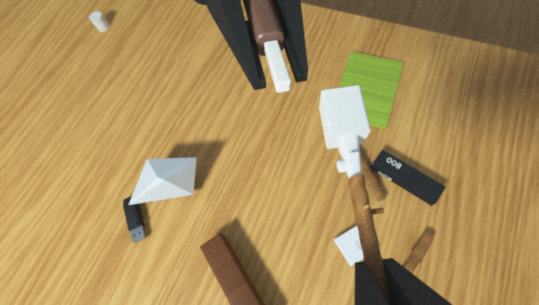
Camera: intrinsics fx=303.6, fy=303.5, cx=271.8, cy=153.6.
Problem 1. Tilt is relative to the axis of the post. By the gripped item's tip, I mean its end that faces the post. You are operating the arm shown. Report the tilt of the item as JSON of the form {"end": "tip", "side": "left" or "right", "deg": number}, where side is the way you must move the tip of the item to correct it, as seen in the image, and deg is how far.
{"end": "tip", "side": "left", "deg": 9}

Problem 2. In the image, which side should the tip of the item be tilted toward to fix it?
Left

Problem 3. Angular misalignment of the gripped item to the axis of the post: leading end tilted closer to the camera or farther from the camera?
Closer

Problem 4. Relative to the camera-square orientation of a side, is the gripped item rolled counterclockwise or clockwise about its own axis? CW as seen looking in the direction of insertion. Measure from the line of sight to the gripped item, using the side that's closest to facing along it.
Clockwise

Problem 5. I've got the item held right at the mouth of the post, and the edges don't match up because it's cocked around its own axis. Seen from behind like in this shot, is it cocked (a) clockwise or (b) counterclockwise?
b

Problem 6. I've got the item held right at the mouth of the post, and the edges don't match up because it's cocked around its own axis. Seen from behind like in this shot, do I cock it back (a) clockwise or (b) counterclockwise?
a

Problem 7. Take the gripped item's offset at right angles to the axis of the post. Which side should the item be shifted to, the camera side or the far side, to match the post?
The camera side, 9.2 mm.

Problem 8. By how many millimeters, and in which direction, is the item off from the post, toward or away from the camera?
9.2 mm away from the camera
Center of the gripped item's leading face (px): [338, 97]
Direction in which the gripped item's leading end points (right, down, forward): [-0.11, -0.93, 0.34]
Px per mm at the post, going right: 2.9
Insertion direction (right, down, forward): [-0.22, -0.86, 0.47]
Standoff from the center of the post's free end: 5.4 mm
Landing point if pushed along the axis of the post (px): [333, 85]
